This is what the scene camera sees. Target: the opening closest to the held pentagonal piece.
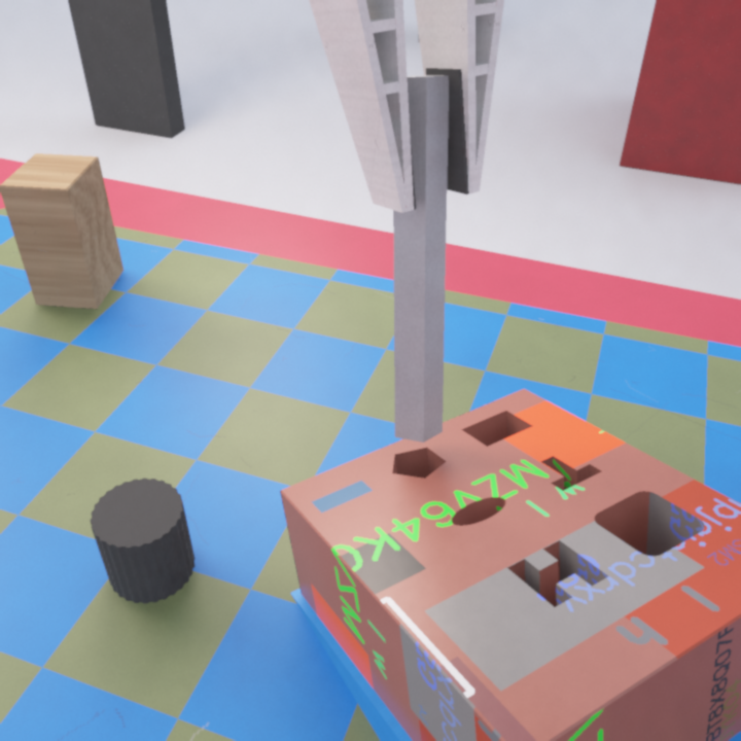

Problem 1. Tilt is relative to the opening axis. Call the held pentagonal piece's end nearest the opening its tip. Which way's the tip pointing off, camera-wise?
Toward the camera.

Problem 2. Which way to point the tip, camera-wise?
Away from the camera.

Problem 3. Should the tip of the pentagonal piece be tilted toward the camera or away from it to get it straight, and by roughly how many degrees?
Away from the camera, 5°

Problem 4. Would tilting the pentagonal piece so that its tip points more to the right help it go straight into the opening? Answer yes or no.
yes

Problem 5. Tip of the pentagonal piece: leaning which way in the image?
Left

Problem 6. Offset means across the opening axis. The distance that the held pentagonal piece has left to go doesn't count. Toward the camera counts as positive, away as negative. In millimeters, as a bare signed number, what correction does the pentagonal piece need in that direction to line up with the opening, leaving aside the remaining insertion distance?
4.4

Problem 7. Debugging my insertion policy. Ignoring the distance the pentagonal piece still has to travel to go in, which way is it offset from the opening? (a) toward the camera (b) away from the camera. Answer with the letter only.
b

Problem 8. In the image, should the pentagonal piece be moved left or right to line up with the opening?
Left

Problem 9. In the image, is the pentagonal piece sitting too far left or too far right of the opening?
Right

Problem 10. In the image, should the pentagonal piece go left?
Yes
